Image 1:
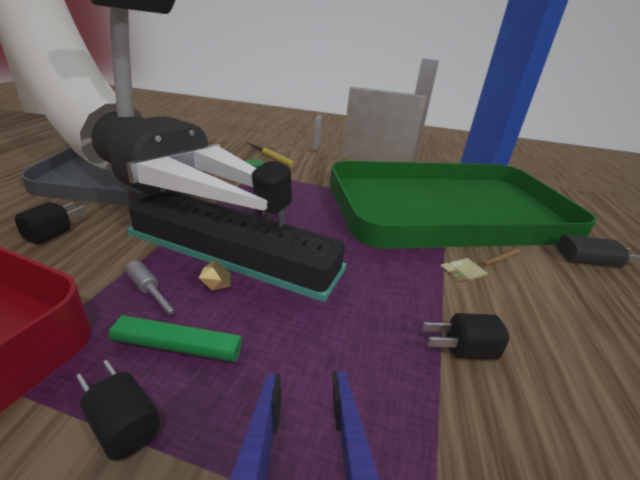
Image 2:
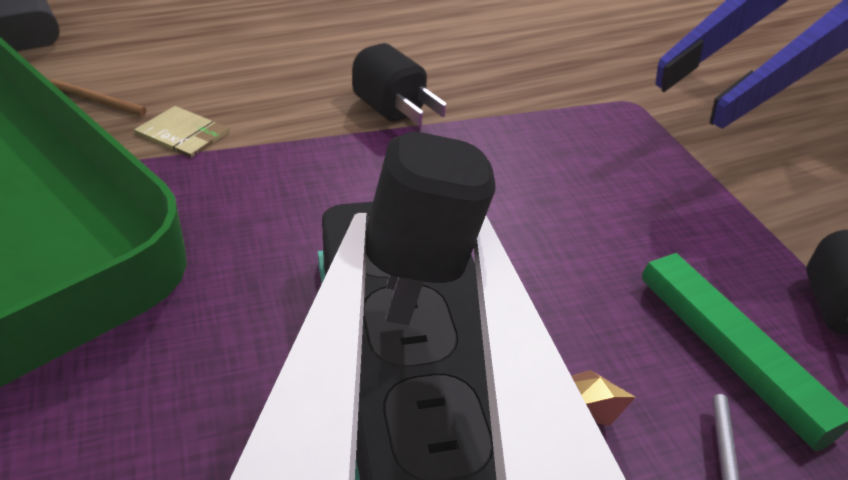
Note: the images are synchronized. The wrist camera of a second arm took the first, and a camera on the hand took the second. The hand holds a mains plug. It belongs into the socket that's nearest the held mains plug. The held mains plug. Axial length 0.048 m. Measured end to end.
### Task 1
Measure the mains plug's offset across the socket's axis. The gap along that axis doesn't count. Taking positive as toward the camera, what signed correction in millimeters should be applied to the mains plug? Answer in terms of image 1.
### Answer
+3.5 mm

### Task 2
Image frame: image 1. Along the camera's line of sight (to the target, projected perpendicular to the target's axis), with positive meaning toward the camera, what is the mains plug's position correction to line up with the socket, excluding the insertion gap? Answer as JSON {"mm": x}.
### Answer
{"mm": 3.5}

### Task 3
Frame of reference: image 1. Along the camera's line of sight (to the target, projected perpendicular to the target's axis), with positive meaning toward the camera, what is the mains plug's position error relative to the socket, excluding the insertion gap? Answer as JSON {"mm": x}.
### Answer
{"mm": -3.5}

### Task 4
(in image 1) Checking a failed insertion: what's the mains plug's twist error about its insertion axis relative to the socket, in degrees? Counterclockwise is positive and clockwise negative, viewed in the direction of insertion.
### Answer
-11°

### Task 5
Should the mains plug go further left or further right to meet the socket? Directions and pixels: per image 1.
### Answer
left

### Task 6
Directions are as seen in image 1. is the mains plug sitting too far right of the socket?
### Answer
yes

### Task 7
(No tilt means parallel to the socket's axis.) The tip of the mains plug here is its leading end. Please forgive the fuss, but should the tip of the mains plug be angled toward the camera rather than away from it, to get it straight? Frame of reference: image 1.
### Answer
Yes

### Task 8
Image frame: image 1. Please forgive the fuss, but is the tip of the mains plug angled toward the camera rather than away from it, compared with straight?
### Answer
No

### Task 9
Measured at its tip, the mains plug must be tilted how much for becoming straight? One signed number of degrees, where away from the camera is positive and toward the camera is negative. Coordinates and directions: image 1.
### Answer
-10°

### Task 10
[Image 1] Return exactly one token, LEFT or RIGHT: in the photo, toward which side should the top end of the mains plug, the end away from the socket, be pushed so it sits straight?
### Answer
RIGHT
